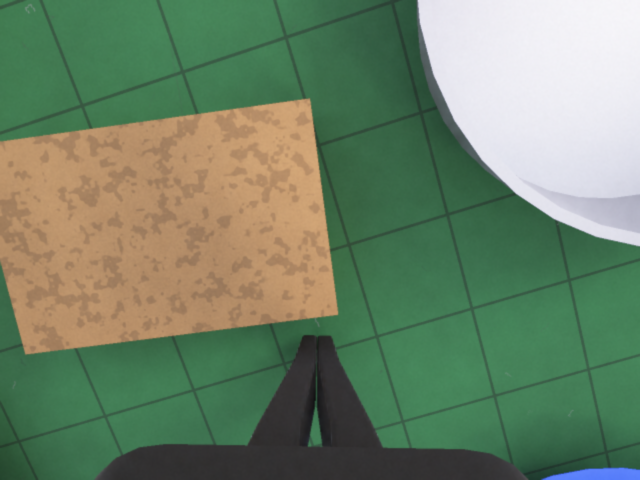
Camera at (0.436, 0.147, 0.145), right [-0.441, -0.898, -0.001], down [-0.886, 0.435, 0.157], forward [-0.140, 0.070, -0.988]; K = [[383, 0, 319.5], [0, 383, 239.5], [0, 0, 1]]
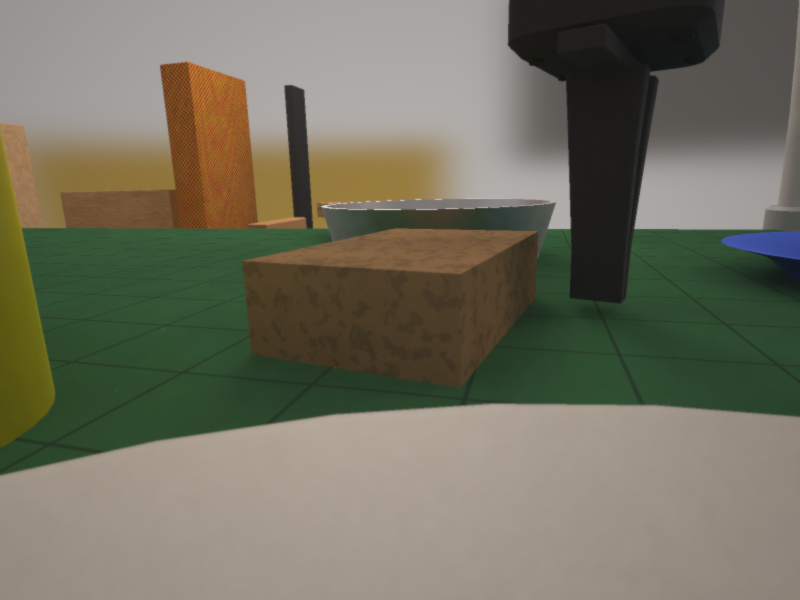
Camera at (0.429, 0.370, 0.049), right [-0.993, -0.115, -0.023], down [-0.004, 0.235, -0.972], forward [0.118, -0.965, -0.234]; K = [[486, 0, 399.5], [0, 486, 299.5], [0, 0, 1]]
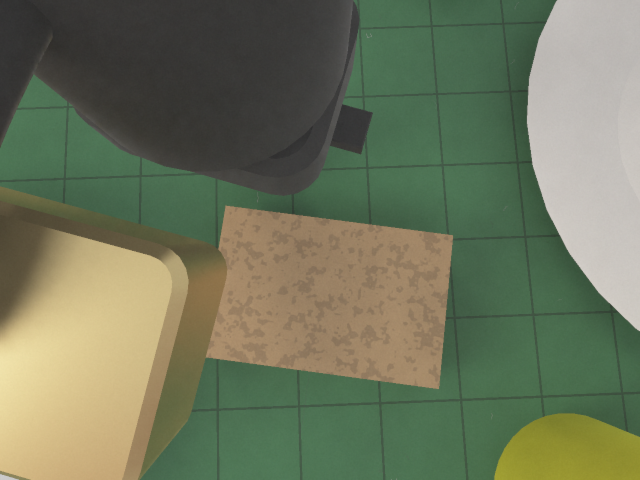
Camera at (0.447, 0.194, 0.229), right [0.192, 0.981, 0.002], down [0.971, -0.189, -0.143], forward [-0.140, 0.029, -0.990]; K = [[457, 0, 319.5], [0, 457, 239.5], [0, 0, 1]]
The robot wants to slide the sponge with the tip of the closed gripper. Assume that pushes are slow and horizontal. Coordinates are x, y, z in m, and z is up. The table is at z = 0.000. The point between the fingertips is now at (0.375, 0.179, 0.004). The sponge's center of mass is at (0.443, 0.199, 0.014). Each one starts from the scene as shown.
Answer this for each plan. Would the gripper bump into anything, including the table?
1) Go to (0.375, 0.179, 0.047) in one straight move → No
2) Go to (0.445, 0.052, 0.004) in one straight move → Yes
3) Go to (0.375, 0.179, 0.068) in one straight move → No
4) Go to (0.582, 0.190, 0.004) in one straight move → Yes
